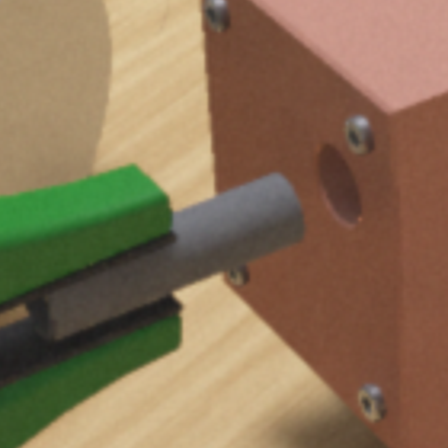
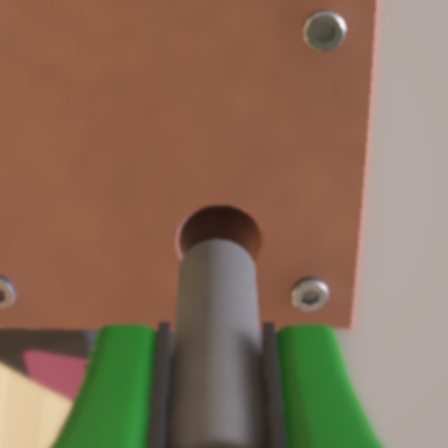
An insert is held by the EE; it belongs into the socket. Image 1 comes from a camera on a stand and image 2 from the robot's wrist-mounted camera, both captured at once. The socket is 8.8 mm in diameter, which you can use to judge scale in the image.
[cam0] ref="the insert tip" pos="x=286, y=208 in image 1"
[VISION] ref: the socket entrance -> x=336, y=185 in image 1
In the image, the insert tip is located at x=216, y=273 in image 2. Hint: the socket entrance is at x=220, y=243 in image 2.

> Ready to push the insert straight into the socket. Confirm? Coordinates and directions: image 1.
Yes. It's lined up and straight, so slide it straight in.
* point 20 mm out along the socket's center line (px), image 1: x=166, y=251
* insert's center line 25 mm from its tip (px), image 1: x=67, y=294
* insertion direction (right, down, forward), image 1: [0.83, -0.28, 0.48]
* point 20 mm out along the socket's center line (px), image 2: x=221, y=357
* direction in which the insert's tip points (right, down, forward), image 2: [0.00, -0.43, 0.90]
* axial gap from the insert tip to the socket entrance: 6.1 mm
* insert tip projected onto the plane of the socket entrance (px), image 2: x=216, y=243
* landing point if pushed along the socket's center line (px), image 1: x=336, y=188
